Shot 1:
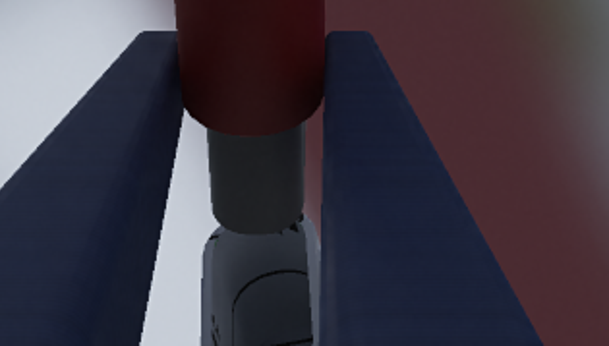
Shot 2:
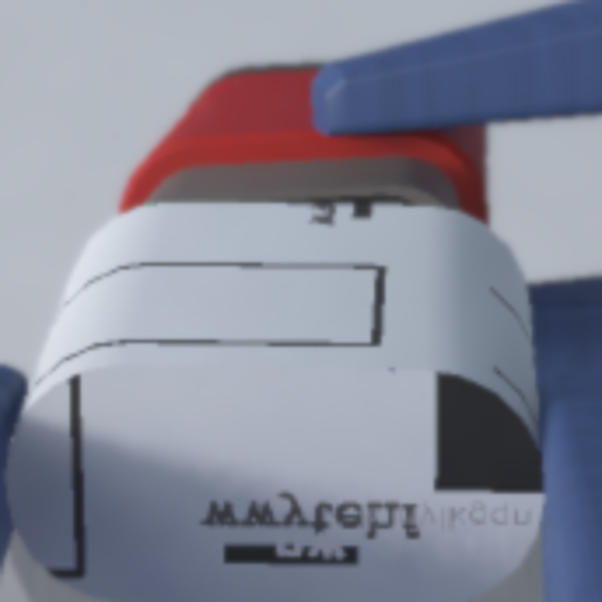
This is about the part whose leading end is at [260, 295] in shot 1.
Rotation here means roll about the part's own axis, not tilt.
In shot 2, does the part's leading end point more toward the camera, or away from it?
Away
